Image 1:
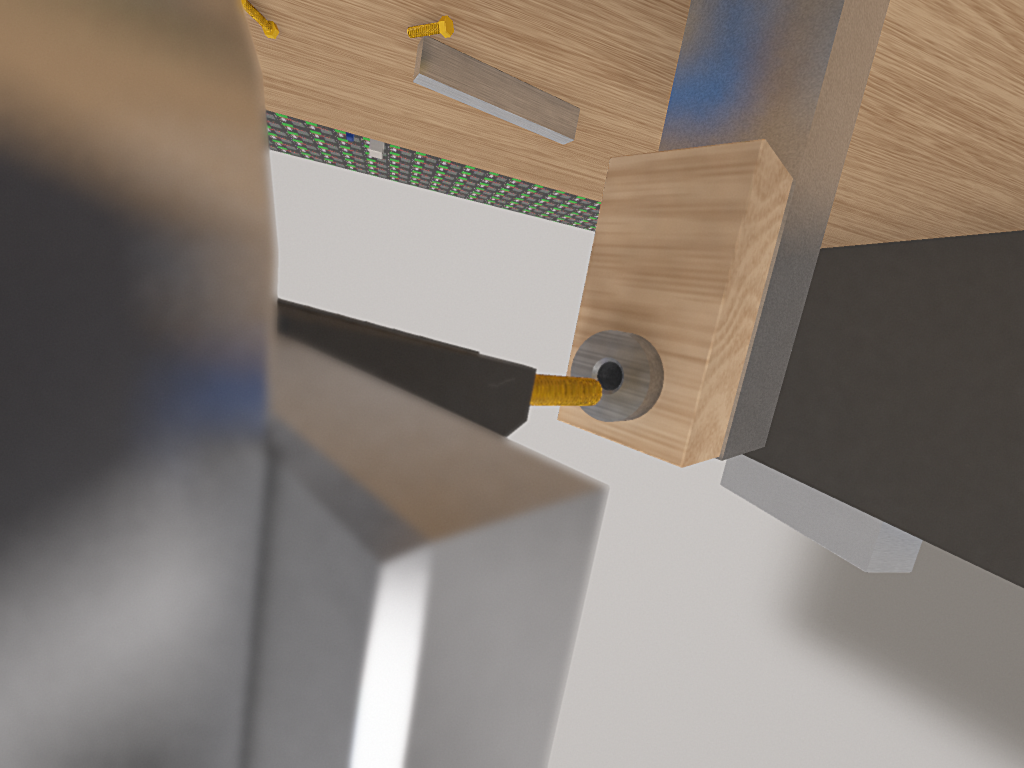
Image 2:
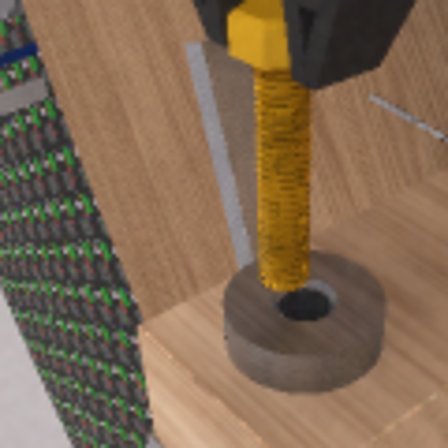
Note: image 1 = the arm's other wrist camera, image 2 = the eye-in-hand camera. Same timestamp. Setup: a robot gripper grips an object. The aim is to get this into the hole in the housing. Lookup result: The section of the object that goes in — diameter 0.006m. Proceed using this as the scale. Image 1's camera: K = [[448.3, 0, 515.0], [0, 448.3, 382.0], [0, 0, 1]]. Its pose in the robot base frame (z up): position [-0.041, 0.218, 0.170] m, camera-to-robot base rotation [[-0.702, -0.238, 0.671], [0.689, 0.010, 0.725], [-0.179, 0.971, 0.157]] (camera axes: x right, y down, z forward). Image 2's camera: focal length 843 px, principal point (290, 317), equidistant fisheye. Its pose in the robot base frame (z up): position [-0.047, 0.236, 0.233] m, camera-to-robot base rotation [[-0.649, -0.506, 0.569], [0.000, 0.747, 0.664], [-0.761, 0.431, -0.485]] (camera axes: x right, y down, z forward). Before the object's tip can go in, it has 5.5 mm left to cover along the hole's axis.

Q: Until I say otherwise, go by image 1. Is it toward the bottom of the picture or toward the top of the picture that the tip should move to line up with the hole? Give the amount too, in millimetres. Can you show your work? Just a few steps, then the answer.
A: Tip at (591, 391), hole at (607, 376)
Gap along the axis ≈ 5.5 mm
Pushed straight in, it lands at (605, 391)
Its miss has a component of 15.8 px toward the bottom of the picture
Scale that way ≈ 4.53 px/mm
Offset = 15.8 / 4.53 = 3.5 mm
So: 3.5 mm up
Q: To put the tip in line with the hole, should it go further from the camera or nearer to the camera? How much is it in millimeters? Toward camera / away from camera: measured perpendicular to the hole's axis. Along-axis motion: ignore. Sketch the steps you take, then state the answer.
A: Image 1: tip at (591, 391), hole at (607, 376)
Image 2: tip at (284, 277), hole at (304, 299)
Let g be the gap along the axis, d the offset away from image 1's camera, and s the offset downward in image 1
s ≈ 3.5 mm
In image 1 it looks 3.2 mm out along the axis: 0.53 g + 0.85 d - 0.03 s = 3.2
In image 2 it looks 2.5 mm out along the axis: 0.76 g + 0.37 d - 0.53 s = 2.5
Solving: g = 5.5 mm, d = 0.5 mm
So: 0.5 mm nearer
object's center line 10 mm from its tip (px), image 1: (561, 390)
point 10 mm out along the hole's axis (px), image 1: (580, 375)
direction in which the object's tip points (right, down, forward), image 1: [0.70, 0.04, 0.71]
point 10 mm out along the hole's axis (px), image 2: (305, 233)
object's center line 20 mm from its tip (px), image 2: (283, 123)
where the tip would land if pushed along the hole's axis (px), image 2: (284, 312)
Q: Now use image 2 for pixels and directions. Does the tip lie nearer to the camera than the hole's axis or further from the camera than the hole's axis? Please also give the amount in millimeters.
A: 2.5 mm nearer
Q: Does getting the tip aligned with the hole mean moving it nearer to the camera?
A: no
